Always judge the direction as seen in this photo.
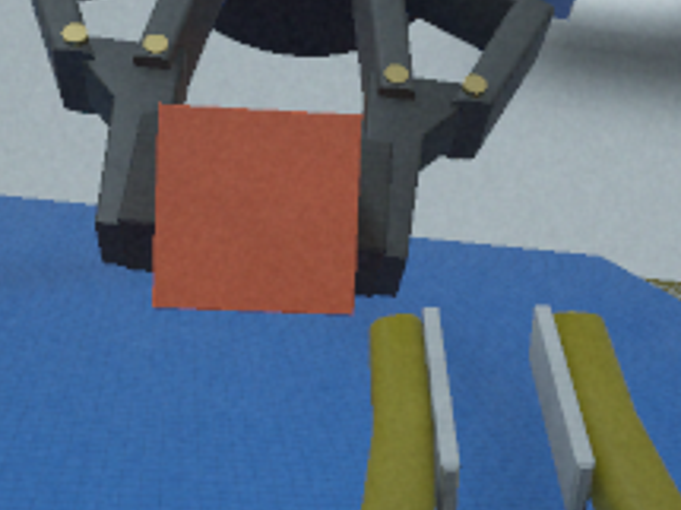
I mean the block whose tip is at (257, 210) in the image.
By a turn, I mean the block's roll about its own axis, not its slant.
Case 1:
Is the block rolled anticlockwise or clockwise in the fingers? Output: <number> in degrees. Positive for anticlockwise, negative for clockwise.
4
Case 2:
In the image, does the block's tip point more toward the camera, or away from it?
Toward
